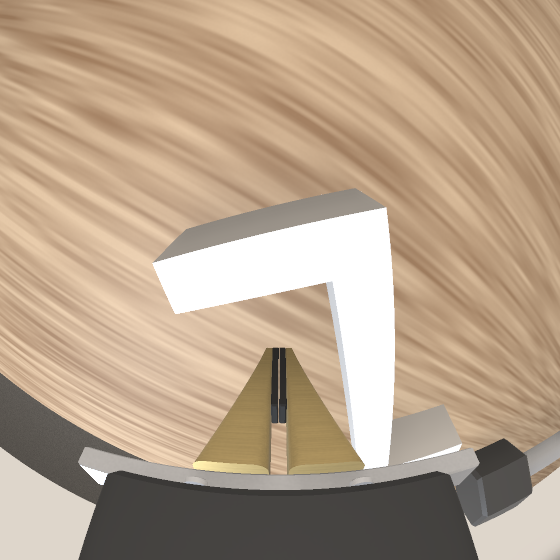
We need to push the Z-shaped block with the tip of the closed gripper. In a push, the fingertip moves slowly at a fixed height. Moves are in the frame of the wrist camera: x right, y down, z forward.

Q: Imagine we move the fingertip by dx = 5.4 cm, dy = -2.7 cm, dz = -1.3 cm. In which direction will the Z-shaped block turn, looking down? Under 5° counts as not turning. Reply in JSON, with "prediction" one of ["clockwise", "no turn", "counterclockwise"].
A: {"prediction": "clockwise"}

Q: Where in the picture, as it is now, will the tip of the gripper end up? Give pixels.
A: (440, 280)
